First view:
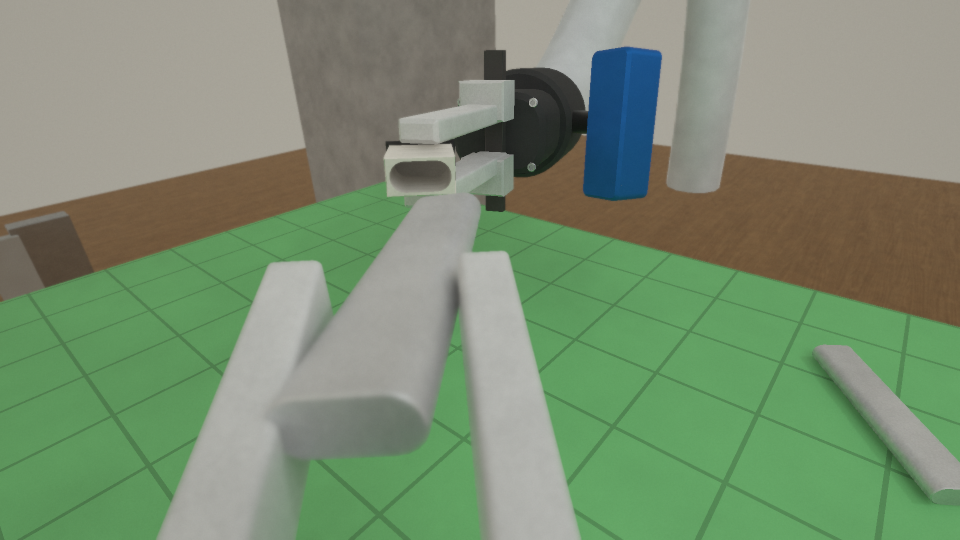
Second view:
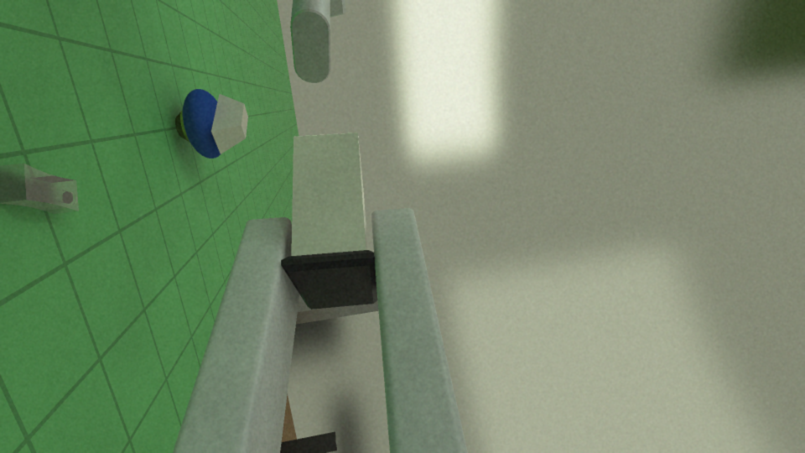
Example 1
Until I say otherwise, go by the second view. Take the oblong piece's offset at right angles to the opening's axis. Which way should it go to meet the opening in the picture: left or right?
Right

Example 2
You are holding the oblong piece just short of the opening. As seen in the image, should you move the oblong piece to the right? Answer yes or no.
Yes

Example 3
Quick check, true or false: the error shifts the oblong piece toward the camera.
True

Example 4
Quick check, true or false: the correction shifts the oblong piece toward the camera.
False

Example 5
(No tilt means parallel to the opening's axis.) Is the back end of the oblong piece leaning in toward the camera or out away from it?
away
